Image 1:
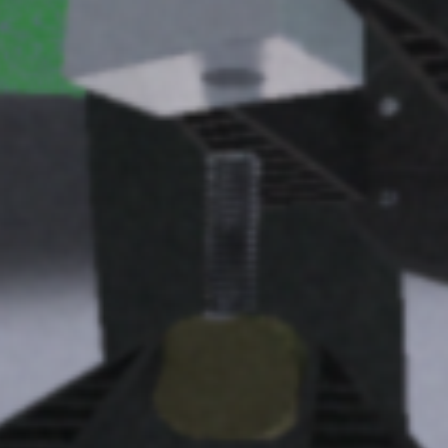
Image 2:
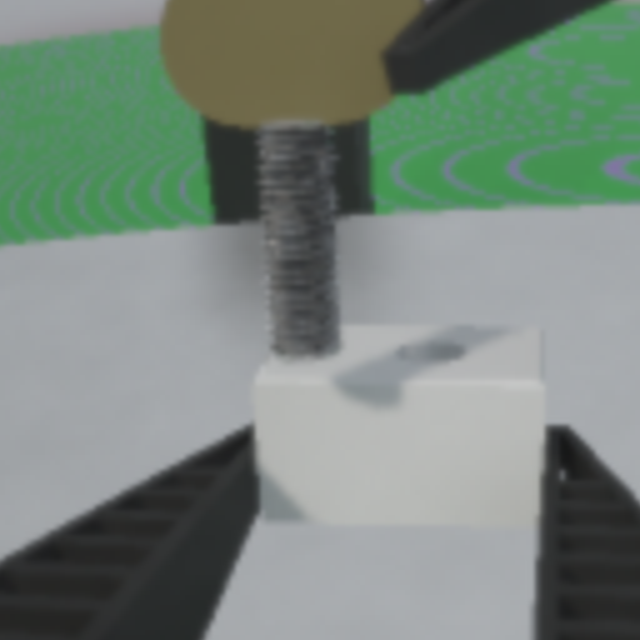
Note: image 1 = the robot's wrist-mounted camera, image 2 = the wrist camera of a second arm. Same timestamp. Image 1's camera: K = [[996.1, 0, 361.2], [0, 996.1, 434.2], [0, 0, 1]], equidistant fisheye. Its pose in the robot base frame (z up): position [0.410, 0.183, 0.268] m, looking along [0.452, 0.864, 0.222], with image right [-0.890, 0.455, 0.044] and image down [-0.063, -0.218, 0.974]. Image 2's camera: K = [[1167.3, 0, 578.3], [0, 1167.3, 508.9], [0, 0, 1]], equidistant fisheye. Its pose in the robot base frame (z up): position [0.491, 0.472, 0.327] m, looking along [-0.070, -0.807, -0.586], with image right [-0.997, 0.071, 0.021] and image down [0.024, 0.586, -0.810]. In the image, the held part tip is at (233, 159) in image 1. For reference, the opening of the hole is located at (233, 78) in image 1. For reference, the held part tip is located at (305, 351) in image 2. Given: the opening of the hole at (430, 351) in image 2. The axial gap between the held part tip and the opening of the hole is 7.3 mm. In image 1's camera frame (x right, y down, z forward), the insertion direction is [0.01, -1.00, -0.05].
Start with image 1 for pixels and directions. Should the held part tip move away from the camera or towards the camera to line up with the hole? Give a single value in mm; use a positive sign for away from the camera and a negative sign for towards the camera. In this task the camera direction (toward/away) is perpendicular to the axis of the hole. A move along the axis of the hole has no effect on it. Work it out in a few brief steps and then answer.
Image 1: tip at (233, 159), hole at (233, 78)
Image 2: tip at (305, 351), hole at (430, 351)
Let g be the gap along the axis, d the offset away from image 1's camera, and s the offset to the right in image 1
s ≈ 0.5 mm
In image 1 it looks 15.3 mm out along the axis: 0.95 g + 0.3 d = 15.3
In image 2 it looks -16.2 mm across the axis (right is positive): -0.61 d + 0.79 s = -16.2
Solving: g = 7.5 mm, d = 27.2 mm
Final answer: -27.2
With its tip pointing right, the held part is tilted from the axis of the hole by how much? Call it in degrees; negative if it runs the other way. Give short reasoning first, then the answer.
Tip at (233, 159)
50 mm back along its center line: (227, 426)
If it were straight, that would be at (229, 426)
The difference has a component of 1.8 px left
At about 5.4 px/mm, that's 1.8 / 5.4 = 0.3 mm
Its rear end leans asin(0.3 / 50) = 0° that way
Final answer: 0
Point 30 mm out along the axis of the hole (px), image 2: (431, 151)
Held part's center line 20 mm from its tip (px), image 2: (298, 198)
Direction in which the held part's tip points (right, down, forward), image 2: [-0.03, 0.90, 0.43]
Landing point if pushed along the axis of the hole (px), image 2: (307, 404)
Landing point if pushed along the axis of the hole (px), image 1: (234, 122)
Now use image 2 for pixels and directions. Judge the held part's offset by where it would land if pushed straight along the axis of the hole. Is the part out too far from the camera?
No
